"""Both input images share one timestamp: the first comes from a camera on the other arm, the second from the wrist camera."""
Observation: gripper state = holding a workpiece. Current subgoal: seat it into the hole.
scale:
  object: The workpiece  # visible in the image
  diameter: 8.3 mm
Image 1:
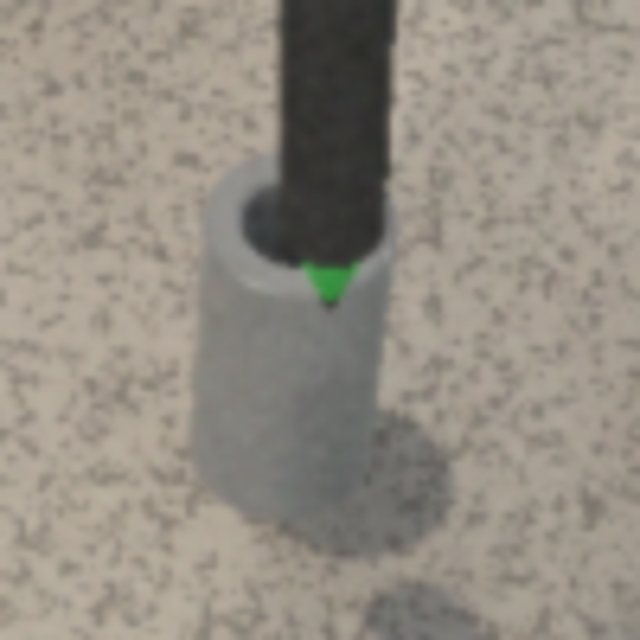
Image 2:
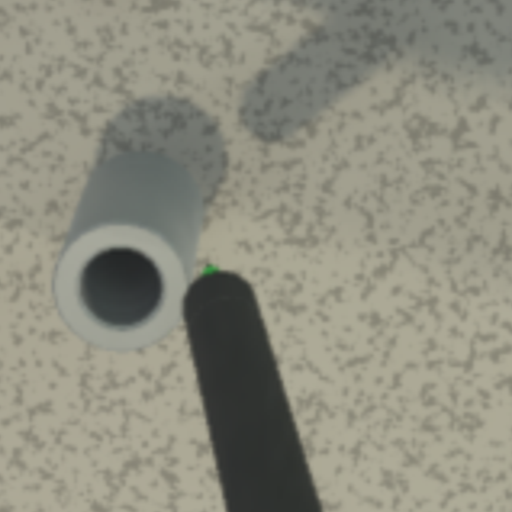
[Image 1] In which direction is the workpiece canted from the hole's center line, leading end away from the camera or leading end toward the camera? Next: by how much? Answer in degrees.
Away, 8 degrees
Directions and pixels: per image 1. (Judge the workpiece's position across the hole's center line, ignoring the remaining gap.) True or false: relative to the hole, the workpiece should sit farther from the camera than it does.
True
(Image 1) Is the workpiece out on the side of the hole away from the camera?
No
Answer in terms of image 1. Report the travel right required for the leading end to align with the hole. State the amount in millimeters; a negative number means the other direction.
-3.0
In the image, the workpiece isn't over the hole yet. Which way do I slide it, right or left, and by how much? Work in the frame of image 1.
Left, 3.0 mm
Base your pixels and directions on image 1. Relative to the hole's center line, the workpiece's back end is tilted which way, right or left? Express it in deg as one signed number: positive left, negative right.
2
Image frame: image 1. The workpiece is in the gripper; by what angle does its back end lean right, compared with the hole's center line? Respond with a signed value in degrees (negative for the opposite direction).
-2
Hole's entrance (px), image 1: (300, 219)
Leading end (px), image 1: (330, 306)
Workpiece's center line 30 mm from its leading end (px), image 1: (335, 94)
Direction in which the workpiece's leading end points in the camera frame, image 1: [0.11, 0.44, 0.89]
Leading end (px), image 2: (209, 266)
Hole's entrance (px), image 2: (120, 288)
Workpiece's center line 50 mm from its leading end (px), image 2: (258, 453)
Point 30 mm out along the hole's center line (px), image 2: (95, 382)
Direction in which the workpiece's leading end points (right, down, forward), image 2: [-0.14, -0.28, 0.95]
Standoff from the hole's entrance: 2.1 mm
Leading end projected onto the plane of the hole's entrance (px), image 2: (210, 261)
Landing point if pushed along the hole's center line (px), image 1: (328, 322)
